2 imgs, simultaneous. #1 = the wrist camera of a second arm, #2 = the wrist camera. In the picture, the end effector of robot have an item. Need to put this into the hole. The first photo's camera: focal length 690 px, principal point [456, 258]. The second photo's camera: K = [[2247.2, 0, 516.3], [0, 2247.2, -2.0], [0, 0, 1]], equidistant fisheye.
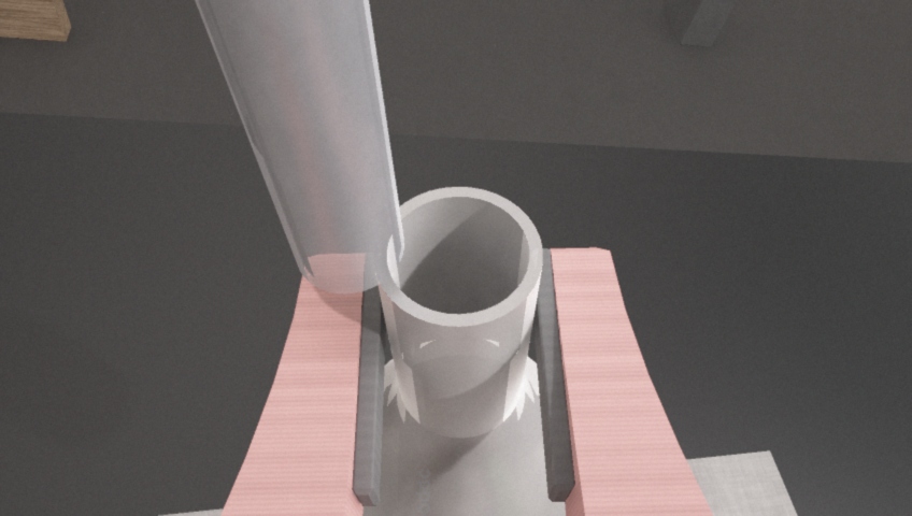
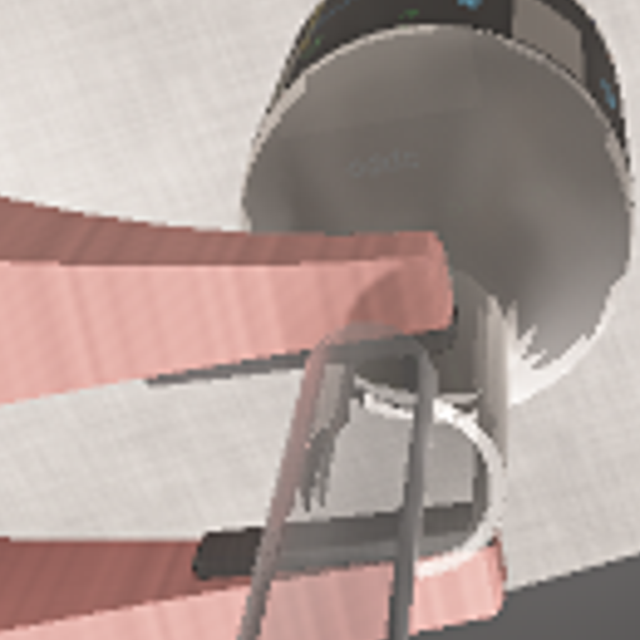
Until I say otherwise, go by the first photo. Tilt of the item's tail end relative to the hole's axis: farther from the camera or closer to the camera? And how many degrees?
farther, 0.2°
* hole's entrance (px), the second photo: [403, 487]
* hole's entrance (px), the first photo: [458, 251]
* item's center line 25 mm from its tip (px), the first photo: [295, 41]
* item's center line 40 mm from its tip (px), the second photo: [326, 621]
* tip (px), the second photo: [369, 383]
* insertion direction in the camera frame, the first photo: [0.01, 0.56, 0.83]
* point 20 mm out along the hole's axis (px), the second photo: [388, 603]
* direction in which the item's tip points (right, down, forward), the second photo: [0.01, -0.23, 0.97]
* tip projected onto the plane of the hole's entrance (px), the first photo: [353, 259]
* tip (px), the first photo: [350, 247]
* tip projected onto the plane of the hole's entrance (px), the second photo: [371, 372]

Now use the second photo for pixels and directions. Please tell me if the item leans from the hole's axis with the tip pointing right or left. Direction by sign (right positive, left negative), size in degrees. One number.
0.1
